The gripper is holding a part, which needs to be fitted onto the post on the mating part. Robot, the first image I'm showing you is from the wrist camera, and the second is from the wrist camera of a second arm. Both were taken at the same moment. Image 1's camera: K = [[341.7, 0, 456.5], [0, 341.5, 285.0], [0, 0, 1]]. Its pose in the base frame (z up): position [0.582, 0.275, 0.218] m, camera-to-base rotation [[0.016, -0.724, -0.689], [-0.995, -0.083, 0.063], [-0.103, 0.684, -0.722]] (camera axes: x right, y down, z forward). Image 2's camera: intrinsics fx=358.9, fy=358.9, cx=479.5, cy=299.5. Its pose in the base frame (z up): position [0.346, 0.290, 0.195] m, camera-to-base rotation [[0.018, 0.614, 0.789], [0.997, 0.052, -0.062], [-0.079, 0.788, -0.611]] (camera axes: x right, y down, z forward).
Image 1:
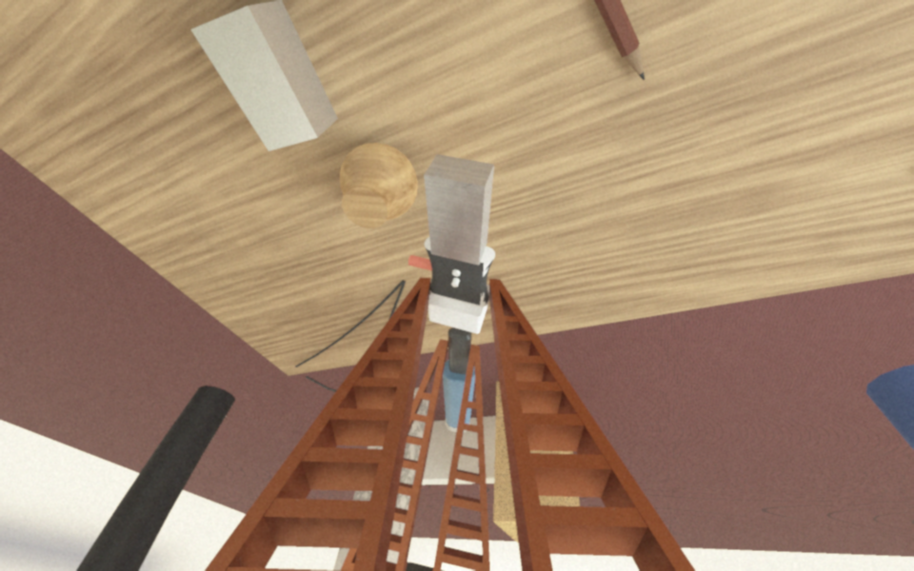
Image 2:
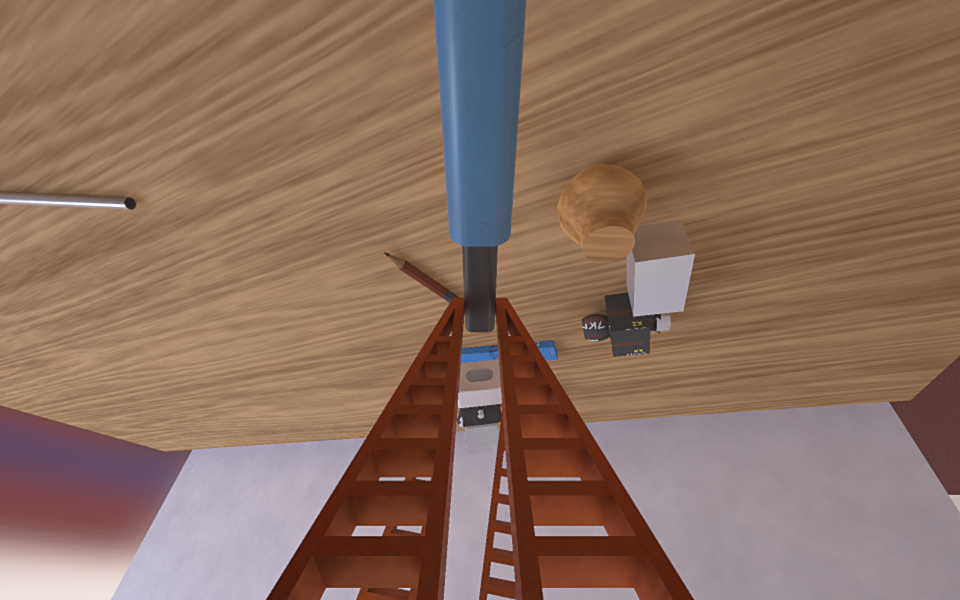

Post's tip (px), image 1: (459, 332)
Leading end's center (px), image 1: (459, 312)
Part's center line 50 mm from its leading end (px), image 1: (459, 213)
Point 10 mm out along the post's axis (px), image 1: (460, 320)
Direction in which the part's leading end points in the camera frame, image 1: [0.00, 0.61, 0.80]
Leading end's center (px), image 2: (479, 375)
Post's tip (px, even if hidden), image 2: (480, 329)
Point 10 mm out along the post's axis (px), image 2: (480, 346)
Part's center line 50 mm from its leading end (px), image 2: (480, 432)
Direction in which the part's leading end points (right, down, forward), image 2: [-0.01, -0.73, -0.68]
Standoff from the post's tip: 23 mm
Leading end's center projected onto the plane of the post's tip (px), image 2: (479, 337)
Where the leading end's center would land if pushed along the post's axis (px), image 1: (458, 340)
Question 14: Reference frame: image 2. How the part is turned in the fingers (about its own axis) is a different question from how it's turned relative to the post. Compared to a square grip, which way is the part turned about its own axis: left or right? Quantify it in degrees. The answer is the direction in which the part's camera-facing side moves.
Right, 16.1°
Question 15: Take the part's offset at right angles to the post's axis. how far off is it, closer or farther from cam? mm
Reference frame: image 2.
closer, 4 mm
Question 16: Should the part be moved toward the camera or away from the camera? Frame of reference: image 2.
away from the camera
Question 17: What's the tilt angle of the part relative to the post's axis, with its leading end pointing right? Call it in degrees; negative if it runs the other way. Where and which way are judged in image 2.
-0.4
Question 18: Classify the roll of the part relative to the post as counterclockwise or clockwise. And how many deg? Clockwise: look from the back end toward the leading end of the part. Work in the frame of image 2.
Clockwise, 6.8°
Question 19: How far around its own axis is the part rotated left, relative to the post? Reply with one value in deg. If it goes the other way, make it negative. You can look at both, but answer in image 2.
-6.8
